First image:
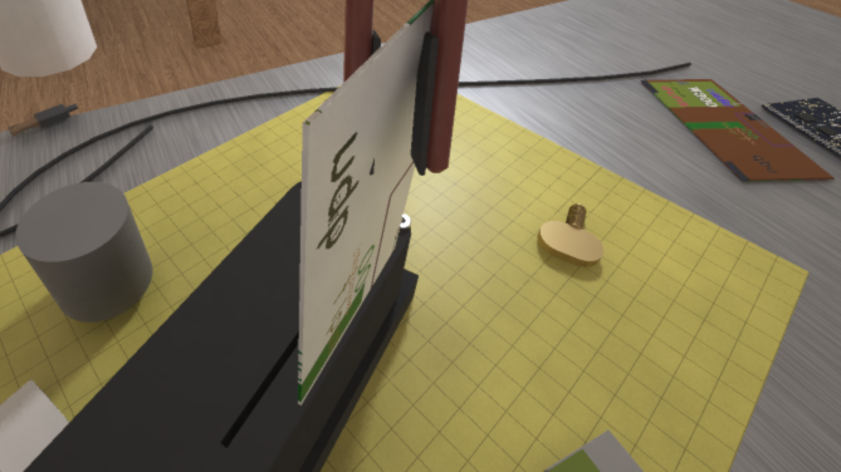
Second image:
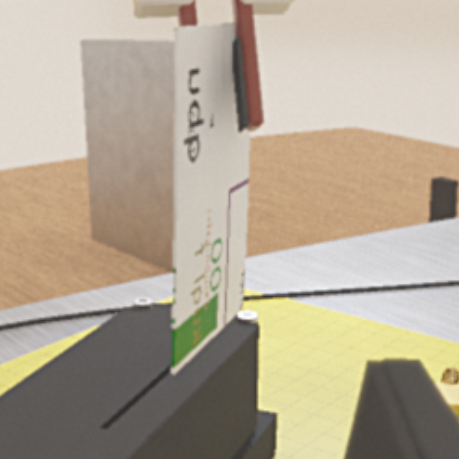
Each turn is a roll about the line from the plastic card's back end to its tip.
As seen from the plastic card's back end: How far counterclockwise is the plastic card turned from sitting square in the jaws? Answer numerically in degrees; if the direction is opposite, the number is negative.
-30
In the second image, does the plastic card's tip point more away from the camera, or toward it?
away
